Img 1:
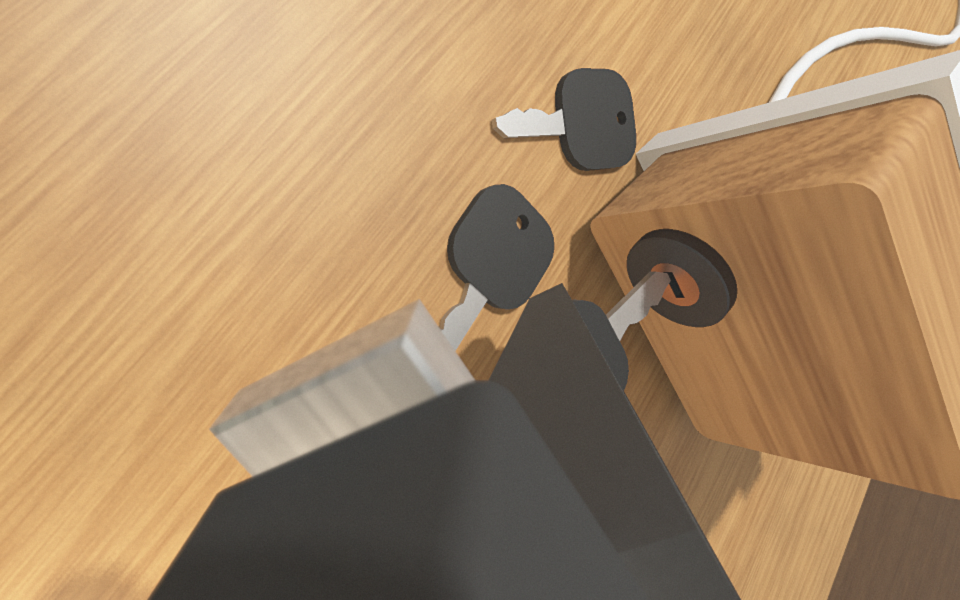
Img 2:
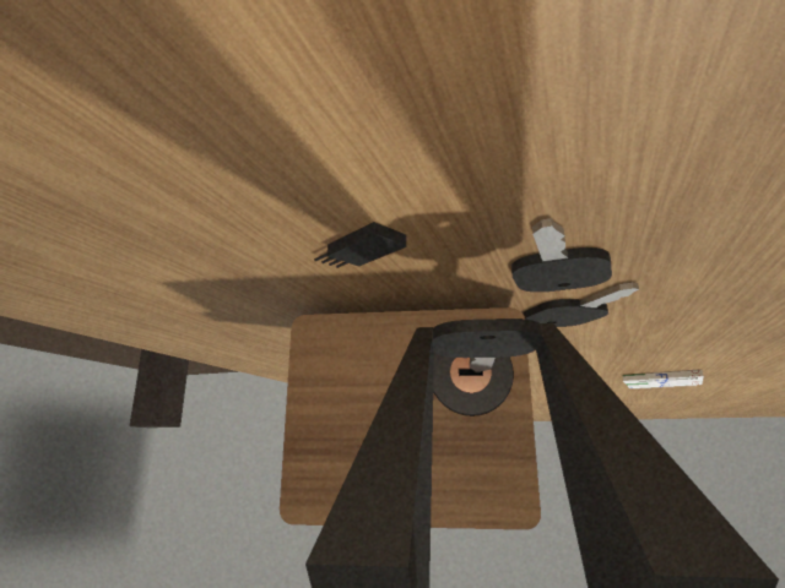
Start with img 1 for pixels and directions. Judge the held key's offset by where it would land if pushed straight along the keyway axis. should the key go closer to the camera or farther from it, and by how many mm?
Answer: farther from the camera, 0.7 mm

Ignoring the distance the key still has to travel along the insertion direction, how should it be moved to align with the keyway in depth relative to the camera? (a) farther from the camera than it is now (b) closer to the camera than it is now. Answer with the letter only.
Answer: a

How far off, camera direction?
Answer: 0.7 mm too close to the camera.

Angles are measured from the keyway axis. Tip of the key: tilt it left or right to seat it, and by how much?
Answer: Left by 3°

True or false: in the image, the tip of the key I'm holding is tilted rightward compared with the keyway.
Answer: True

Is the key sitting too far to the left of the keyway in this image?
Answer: Yes
